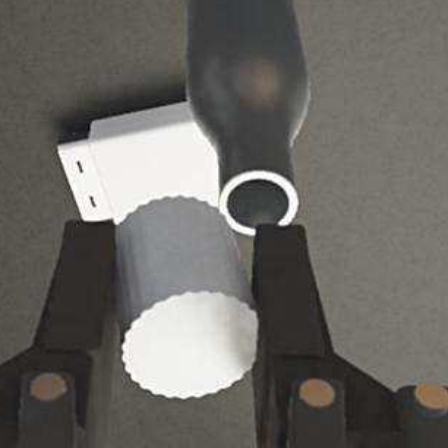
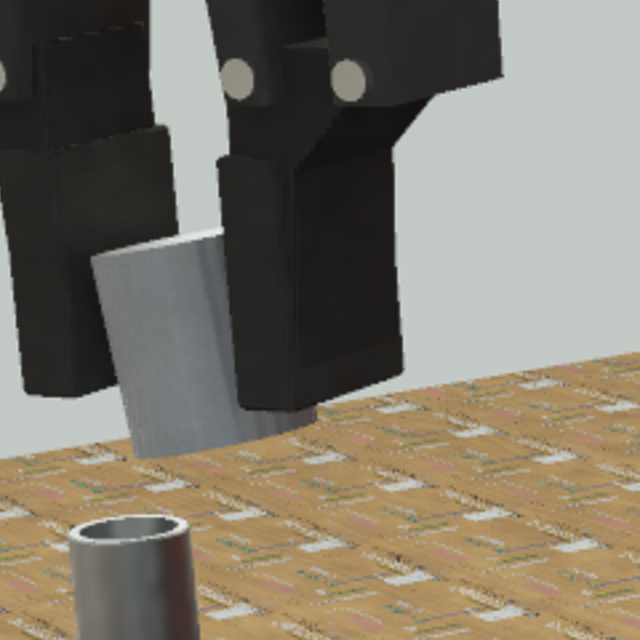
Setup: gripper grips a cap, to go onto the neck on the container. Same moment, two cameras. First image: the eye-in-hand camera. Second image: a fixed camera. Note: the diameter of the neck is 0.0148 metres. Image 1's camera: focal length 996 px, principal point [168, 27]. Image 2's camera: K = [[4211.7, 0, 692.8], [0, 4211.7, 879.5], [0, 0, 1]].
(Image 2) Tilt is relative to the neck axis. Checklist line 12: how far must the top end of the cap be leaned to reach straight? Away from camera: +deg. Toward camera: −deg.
-7°

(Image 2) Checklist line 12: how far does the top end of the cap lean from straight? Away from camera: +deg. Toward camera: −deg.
7°

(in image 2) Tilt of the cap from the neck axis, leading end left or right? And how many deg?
7 degrees right

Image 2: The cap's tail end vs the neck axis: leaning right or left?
left

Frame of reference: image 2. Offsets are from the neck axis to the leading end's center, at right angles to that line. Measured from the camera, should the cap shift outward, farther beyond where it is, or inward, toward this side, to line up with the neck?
Outward

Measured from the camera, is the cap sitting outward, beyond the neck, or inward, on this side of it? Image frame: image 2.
Inward

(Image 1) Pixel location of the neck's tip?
[258, 204]

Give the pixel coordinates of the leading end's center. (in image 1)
[171, 245]

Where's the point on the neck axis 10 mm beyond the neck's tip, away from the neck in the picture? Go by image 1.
[261, 238]

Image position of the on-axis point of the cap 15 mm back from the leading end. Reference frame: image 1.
[184, 305]

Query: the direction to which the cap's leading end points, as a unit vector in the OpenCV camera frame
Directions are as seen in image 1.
[-0.14, -0.46, 0.87]

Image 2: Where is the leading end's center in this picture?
[227, 438]

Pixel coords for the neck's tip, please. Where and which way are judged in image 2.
[128, 528]

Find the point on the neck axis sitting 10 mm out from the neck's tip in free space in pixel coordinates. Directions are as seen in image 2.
[120, 447]

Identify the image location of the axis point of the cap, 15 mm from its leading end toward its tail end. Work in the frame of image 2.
[199, 313]

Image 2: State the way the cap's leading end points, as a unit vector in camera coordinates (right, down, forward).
[0.19, 0.96, 0.21]

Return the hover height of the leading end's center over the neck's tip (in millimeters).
11.9

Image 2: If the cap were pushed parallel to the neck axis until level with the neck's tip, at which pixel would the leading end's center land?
[236, 536]

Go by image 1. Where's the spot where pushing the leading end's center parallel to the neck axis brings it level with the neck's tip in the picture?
[172, 204]
